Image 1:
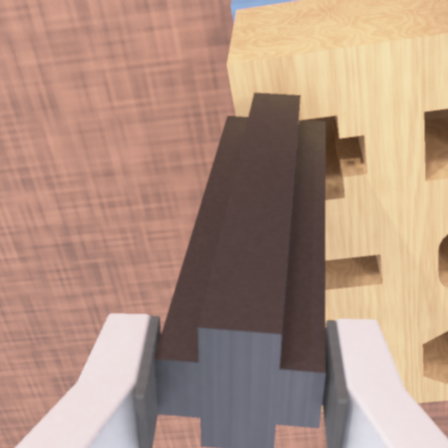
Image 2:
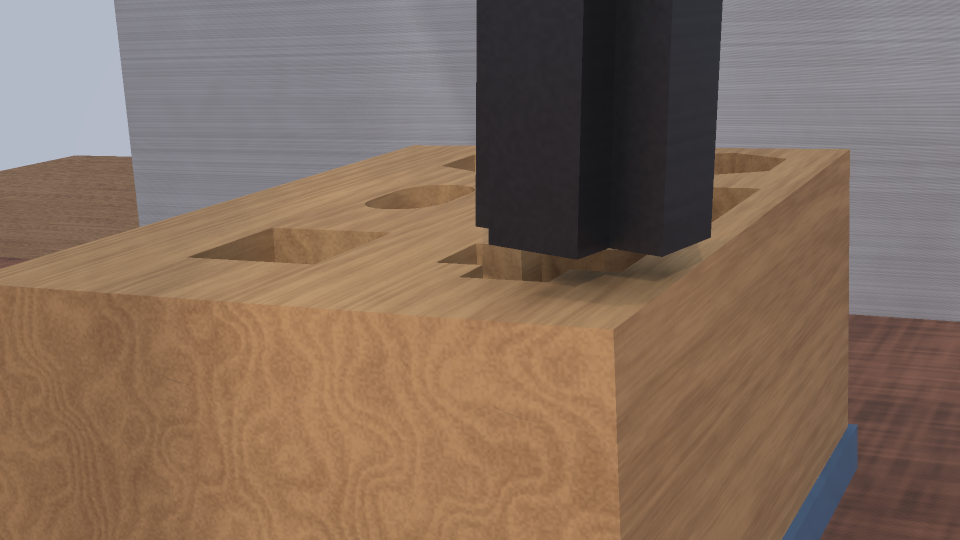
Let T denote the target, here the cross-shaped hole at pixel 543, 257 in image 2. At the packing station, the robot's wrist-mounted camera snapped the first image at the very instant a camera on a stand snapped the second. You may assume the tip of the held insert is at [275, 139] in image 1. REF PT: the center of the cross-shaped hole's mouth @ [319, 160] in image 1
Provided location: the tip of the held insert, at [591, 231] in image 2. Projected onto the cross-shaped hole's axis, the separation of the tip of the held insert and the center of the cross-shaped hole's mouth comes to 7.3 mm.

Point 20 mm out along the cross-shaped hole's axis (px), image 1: [323, 189]
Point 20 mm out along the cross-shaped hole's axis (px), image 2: [538, 132]
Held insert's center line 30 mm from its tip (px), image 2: [597, 22]
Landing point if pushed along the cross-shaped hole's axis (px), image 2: [593, 280]
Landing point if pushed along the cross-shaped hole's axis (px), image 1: [275, 130]
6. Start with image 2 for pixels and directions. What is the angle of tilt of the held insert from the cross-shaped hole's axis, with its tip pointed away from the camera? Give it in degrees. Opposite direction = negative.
1
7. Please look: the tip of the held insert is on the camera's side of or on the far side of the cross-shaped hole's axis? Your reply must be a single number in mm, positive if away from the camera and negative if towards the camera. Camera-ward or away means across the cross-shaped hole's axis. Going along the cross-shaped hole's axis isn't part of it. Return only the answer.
-17
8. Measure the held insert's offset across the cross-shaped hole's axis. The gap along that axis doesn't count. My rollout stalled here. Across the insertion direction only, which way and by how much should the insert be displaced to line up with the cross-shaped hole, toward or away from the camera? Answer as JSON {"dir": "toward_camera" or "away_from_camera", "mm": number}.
{"dir": "away_from_camera", "mm": 17}
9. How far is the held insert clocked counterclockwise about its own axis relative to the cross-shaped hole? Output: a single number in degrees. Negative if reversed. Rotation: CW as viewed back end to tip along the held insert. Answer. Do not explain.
-10
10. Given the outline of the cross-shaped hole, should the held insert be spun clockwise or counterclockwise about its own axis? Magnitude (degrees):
Counterclockwise, 10°
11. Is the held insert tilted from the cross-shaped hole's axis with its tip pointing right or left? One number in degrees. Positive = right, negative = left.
-4
